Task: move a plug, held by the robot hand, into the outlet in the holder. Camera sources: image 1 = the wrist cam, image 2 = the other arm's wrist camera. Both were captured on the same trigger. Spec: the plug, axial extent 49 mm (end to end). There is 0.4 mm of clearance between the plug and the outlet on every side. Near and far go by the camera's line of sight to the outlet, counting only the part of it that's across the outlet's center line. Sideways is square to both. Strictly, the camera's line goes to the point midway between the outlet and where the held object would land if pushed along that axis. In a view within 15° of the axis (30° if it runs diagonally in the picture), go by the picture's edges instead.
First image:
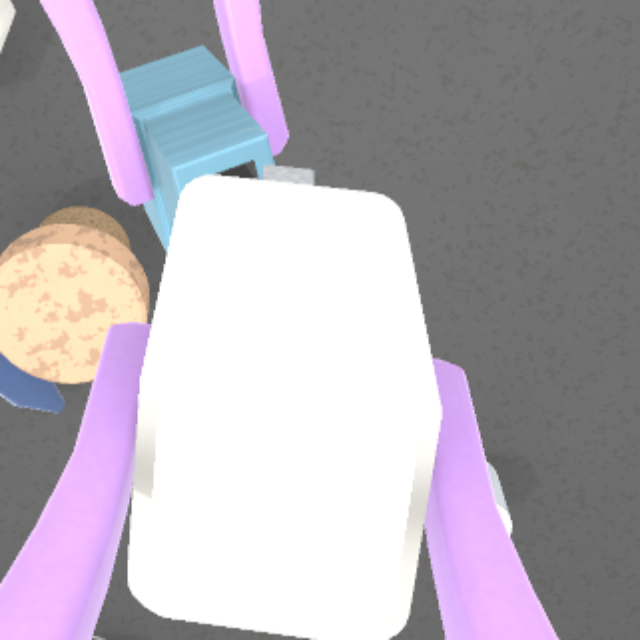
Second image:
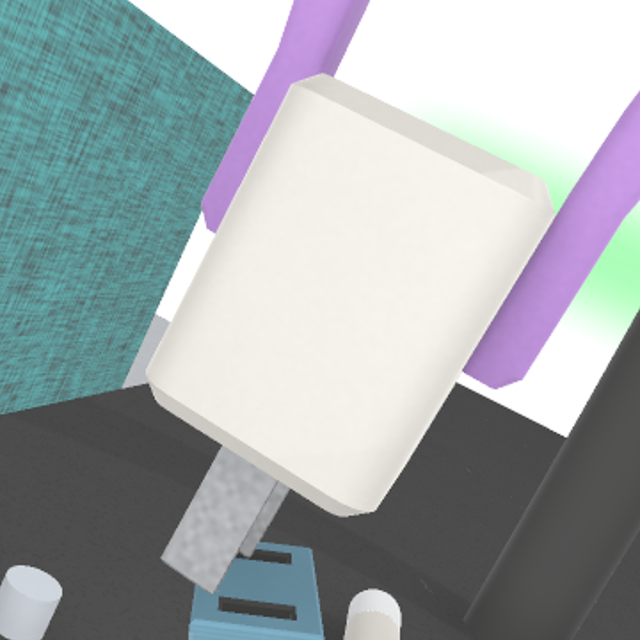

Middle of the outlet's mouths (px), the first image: (239, 223)
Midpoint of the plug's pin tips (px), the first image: (283, 215)
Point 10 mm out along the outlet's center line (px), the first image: (265, 261)
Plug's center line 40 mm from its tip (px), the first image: (278, 442)
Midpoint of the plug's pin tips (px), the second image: (207, 558)
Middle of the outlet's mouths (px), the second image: (257, 579)
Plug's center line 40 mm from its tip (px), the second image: (395, 224)
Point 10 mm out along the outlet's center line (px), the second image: (268, 492)
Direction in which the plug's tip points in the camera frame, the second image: [-0.44, 0.86, 0.25]
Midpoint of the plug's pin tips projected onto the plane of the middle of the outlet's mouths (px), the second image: (206, 573)
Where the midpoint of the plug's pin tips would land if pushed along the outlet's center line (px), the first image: (278, 209)
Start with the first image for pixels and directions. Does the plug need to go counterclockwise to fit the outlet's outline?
Yes
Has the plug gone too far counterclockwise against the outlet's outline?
No
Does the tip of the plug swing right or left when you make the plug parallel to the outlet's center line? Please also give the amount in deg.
Left, 19.4 degrees
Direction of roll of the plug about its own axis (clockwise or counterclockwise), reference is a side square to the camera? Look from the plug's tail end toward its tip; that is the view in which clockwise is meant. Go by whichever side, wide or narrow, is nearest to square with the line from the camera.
Clockwise
